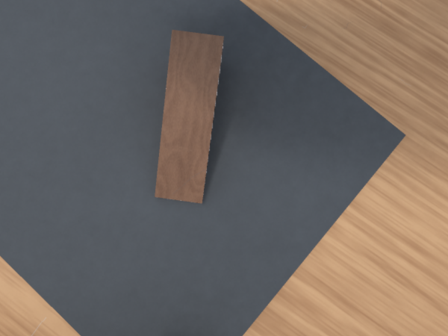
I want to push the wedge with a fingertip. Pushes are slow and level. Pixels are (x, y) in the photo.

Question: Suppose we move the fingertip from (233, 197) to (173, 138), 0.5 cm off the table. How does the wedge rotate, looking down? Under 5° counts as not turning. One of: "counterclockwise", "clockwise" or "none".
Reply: clockwise
